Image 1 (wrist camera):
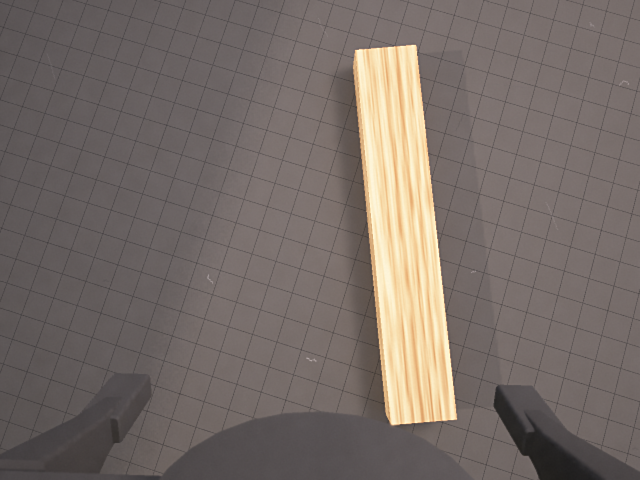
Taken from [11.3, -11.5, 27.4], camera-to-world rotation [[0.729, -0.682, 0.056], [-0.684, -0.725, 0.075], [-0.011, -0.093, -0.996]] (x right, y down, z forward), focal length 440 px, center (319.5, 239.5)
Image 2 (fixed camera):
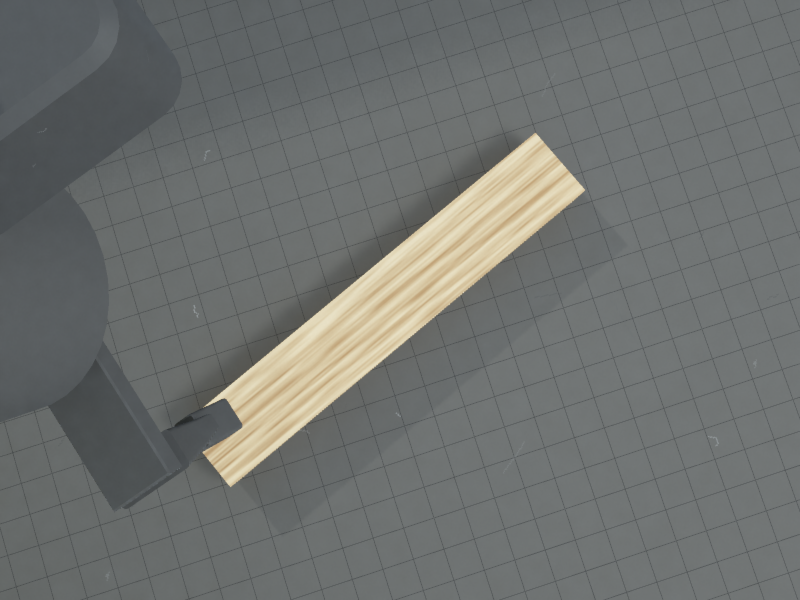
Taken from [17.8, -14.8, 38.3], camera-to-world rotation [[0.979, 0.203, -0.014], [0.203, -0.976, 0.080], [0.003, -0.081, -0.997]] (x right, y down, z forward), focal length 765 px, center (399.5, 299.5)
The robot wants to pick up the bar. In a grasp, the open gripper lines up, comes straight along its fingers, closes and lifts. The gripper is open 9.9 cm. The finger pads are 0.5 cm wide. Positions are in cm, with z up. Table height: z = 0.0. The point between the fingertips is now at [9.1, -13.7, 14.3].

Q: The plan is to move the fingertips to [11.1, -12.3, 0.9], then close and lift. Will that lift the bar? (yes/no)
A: no

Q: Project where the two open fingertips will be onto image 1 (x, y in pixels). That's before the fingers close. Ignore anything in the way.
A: [249, 290] and [415, 294]

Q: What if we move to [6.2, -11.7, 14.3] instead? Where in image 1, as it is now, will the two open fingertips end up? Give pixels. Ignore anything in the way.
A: [34, 402] and [376, 413]

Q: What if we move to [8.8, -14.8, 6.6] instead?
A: [229, 367] and [443, 373]

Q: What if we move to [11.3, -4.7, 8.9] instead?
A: [102, 163] and [332, 168]

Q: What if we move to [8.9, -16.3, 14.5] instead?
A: [205, 459] and [560, 470]
